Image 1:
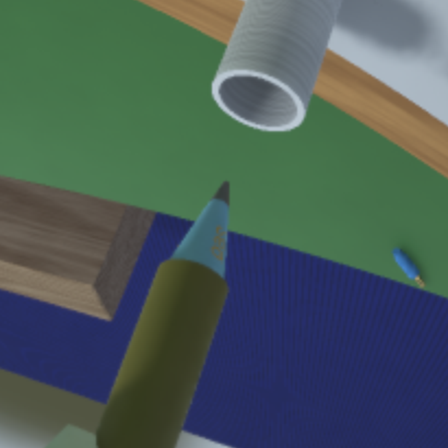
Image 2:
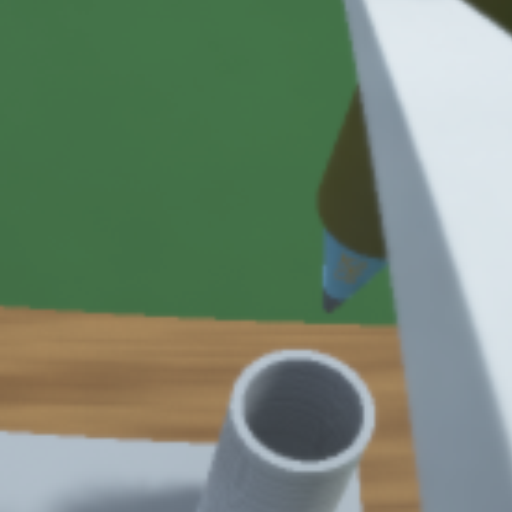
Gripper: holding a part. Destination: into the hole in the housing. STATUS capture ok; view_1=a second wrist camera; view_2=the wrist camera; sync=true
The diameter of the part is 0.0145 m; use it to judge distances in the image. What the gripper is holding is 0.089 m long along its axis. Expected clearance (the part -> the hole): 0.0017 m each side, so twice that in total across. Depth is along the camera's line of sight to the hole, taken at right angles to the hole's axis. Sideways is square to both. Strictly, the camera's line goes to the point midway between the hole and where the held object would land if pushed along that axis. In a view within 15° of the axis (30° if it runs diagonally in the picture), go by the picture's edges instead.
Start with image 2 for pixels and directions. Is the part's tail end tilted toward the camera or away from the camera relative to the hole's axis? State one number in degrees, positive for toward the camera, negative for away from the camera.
+8

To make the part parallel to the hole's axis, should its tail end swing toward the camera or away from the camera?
away

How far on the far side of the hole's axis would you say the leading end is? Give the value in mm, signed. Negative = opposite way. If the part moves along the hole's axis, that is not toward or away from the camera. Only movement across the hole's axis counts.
+2

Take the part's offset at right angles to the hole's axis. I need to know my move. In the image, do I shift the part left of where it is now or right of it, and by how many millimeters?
Right of it, 1 mm

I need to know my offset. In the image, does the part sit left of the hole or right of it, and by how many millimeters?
Left of it, 1 mm
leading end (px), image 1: (226, 183)
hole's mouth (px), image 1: (257, 101)
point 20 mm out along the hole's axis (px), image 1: (230, 174)
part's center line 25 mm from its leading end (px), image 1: (193, 278)
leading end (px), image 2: (328, 308)
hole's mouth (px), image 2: (303, 408)
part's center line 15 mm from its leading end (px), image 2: (355, 251)
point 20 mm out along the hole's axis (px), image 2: (332, 329)
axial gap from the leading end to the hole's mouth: 21 mm
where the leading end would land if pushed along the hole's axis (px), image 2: (298, 392)
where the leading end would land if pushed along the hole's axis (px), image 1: (254, 108)
